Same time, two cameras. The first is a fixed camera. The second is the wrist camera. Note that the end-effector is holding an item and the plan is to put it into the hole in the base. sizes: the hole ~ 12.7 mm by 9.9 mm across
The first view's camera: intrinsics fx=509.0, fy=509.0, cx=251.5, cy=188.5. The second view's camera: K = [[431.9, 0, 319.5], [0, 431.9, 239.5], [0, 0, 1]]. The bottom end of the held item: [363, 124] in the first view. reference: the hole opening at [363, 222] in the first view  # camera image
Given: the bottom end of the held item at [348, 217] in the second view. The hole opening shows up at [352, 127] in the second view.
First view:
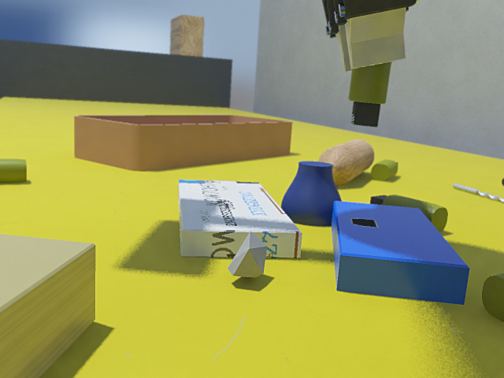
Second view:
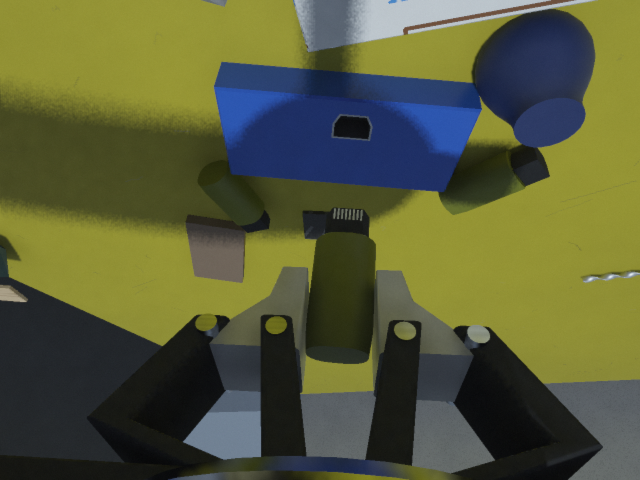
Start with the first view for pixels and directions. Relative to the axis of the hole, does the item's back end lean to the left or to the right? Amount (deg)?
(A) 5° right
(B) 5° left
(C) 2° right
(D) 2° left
C
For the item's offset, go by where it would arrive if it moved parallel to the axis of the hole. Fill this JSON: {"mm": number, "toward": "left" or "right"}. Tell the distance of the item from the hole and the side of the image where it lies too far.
{"mm": 4.6, "toward": "left"}
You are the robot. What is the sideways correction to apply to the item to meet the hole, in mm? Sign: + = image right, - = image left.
+4.6 mm
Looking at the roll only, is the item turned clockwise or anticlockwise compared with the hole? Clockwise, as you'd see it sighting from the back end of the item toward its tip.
anticlockwise
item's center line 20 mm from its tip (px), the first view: [370, 76]
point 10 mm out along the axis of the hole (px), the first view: [366, 200]
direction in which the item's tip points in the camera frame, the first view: [-0.09, 0.97, 0.22]
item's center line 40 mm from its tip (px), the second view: [337, 352]
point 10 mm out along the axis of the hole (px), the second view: [351, 148]
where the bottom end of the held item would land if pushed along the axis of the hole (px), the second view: [352, 117]
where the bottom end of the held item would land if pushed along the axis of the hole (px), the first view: [353, 221]
